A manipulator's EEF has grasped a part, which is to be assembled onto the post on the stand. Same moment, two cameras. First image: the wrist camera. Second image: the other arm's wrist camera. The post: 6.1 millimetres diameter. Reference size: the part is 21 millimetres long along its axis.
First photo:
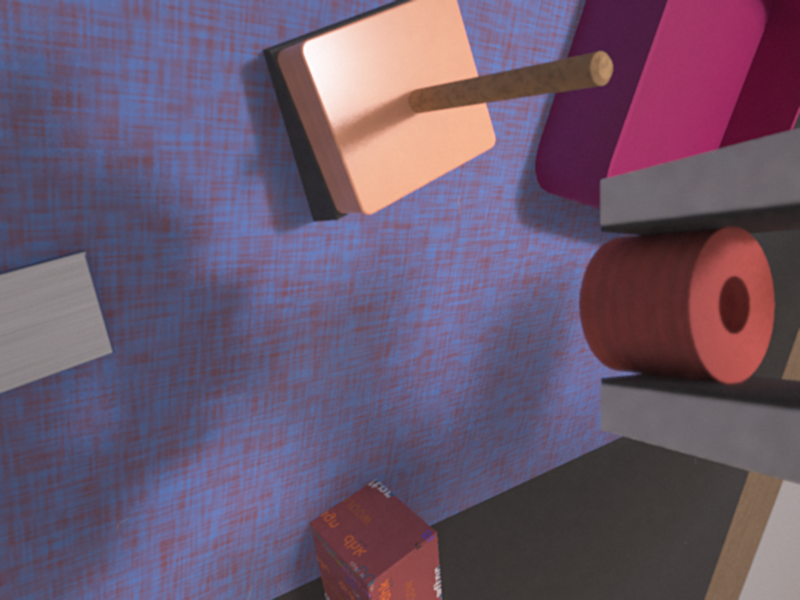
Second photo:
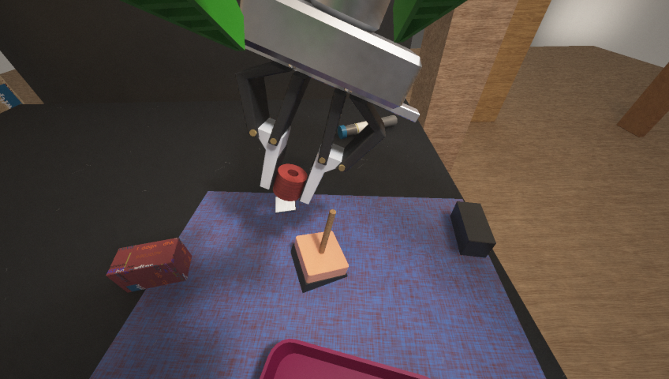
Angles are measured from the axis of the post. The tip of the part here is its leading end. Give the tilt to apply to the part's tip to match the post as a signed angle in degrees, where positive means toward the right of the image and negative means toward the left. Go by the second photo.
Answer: +8°
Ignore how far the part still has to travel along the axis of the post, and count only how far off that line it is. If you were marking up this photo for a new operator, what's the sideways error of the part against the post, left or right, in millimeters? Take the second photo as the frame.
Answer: Left, 43.2 mm
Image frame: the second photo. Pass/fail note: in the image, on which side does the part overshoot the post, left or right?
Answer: Left
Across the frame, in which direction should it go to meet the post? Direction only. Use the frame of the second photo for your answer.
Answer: right
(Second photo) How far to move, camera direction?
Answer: 2.4 mm toward the camera.
